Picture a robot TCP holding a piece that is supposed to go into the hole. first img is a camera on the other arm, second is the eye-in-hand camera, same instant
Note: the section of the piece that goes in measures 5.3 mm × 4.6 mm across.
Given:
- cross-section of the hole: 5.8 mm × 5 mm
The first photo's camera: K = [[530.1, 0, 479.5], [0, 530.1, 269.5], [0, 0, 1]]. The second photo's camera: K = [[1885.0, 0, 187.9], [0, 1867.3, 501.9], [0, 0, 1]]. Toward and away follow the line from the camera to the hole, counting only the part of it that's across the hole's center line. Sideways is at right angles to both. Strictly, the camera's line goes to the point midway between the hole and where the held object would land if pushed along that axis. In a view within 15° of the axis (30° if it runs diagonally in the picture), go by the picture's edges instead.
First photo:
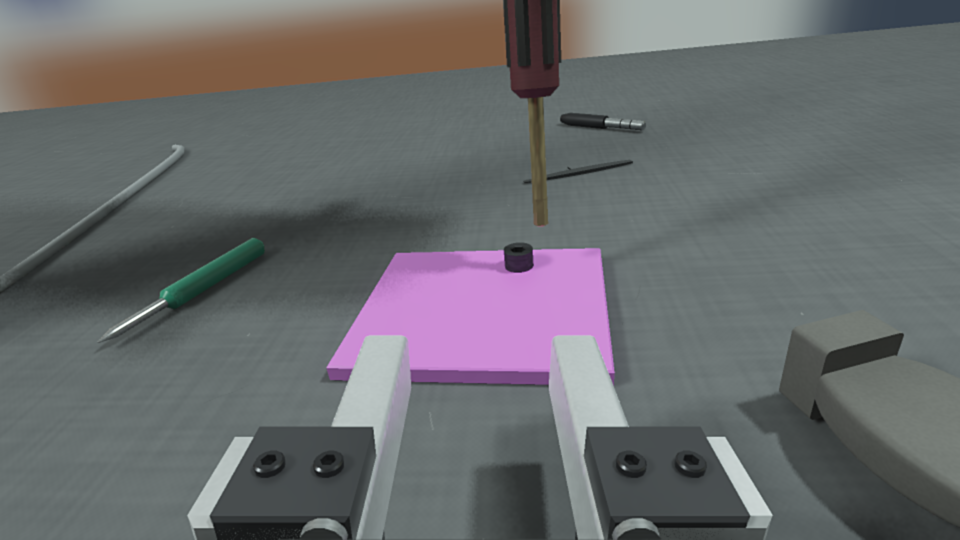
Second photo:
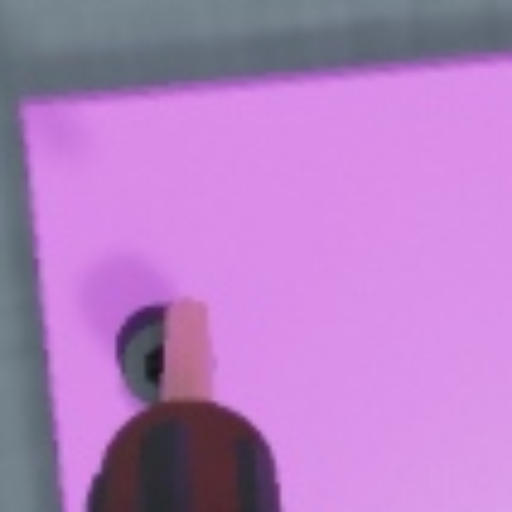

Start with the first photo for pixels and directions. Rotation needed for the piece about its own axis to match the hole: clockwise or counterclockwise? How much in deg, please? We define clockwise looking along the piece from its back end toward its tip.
2.9 deg clockwise

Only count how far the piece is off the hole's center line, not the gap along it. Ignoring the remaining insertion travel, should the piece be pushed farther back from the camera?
Yes.

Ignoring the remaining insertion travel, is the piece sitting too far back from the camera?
No.

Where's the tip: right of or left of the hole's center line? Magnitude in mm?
9 mm right

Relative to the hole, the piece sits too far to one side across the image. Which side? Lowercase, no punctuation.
right

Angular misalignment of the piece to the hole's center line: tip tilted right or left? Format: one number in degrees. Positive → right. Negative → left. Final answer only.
-0.4

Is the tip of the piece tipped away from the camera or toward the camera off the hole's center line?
Toward

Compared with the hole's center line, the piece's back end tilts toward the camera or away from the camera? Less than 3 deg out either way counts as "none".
Away
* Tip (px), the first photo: x=541, y=224
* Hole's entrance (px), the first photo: x=518, y=248
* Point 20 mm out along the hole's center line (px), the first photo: x=514, y=199
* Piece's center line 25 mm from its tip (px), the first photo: x=538, y=155
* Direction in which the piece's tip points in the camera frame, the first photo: [0.08, 0.94, 0.34]
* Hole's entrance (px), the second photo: x=168, y=365
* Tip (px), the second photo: x=188, y=317
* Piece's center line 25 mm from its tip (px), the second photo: x=188, y=394
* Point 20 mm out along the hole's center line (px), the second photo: x=193, y=423
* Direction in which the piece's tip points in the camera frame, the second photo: [0.00, -0.41, 0.91]
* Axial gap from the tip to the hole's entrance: 10 mm
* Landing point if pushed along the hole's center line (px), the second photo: x=175, y=291
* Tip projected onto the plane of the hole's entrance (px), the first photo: x=542, y=250

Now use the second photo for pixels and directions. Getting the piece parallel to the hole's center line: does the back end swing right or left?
Right

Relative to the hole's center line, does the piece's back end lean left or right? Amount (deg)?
8.2 deg left
